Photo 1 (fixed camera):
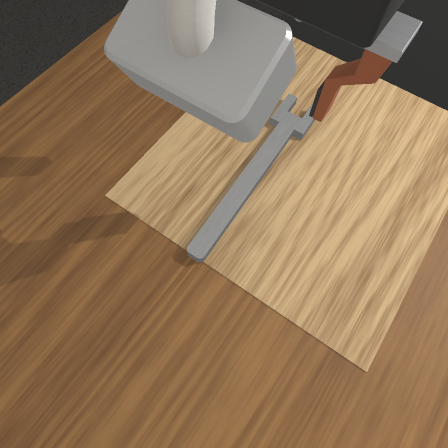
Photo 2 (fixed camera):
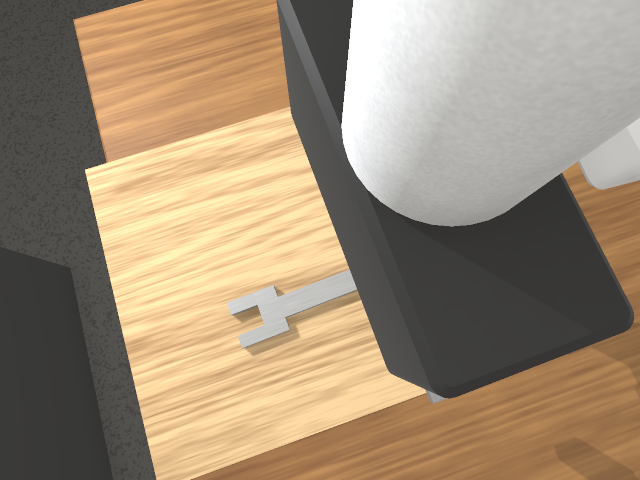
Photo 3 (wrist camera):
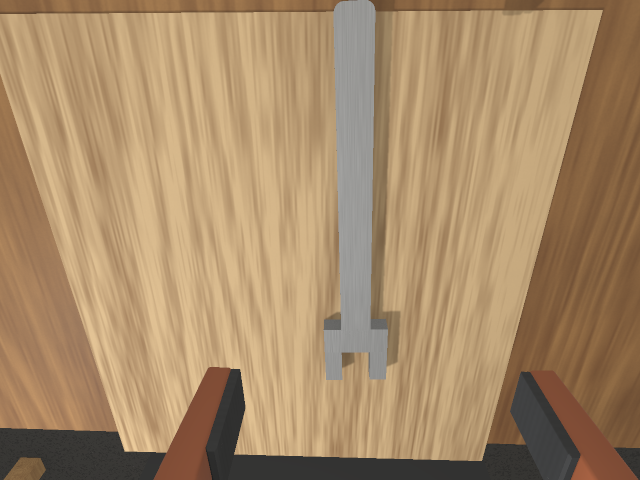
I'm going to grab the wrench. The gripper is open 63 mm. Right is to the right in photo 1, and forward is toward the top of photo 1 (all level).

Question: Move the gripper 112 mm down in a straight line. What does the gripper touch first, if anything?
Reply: The table
